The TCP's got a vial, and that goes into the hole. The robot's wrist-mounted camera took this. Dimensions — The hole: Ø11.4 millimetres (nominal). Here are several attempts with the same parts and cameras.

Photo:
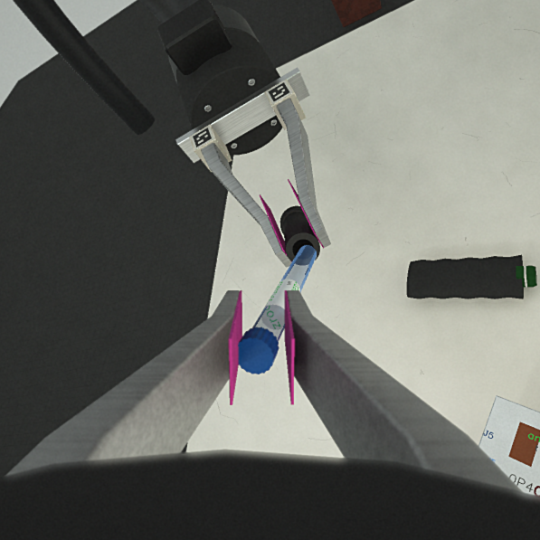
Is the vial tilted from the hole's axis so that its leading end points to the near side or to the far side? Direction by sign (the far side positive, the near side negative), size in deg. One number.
6
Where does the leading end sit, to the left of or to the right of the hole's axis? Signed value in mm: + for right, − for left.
1.9
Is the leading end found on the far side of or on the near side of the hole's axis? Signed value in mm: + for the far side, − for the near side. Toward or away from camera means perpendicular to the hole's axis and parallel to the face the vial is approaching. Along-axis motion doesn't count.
-1.3
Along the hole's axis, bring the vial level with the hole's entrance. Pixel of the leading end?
[305, 246]
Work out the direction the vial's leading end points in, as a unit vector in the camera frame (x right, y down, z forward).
[0.23, -0.26, 0.94]
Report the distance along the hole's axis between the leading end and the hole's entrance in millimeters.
11.8 mm

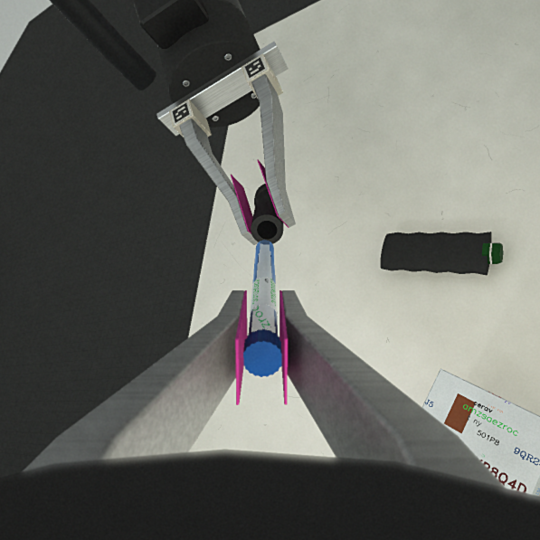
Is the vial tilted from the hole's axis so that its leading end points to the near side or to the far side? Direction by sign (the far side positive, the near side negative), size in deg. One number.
8
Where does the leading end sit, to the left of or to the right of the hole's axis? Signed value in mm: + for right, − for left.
-0.1
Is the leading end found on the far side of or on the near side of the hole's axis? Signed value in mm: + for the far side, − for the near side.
-0.9
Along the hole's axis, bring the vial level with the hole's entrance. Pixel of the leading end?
[267, 228]
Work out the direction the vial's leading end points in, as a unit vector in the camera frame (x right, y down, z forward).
[-0.01, -0.30, 0.95]
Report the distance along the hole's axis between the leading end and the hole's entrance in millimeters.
26.0 mm
